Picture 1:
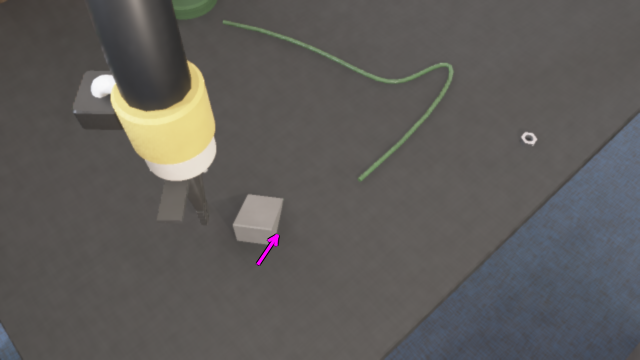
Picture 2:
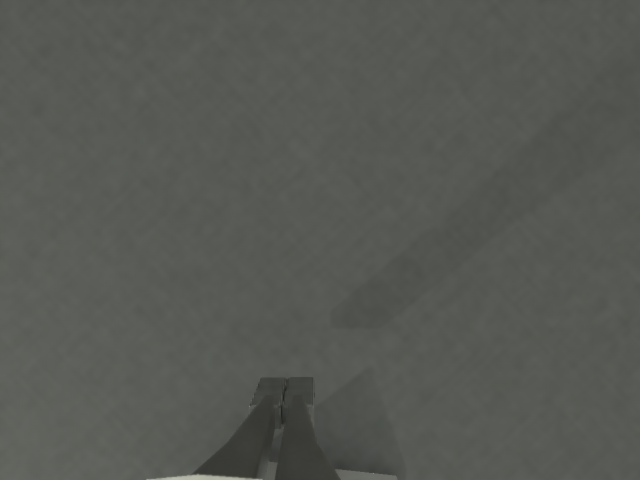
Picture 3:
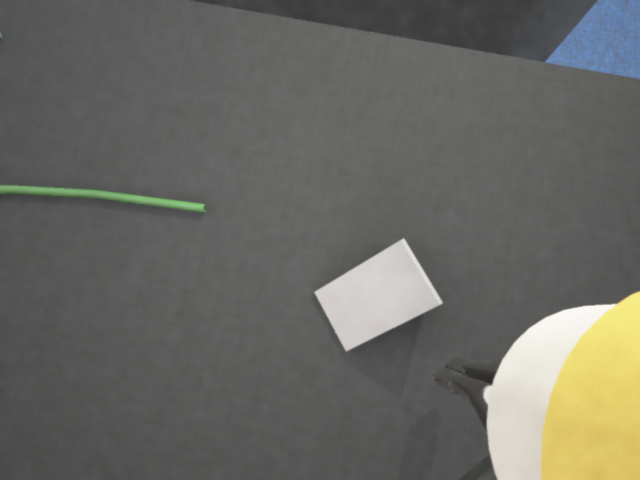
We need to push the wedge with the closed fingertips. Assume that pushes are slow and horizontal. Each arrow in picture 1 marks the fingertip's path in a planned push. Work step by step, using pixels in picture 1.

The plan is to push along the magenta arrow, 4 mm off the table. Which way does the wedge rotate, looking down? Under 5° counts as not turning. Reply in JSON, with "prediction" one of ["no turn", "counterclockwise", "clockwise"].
Center of mass: (258, 220)
Path: (258, 263) to (276, 236)
Looking along the push, its line passes 24 mm right of the center of mass.
Pushing on the right turns it counterclockwise.
Answer: {"prediction": "counterclockwise"}
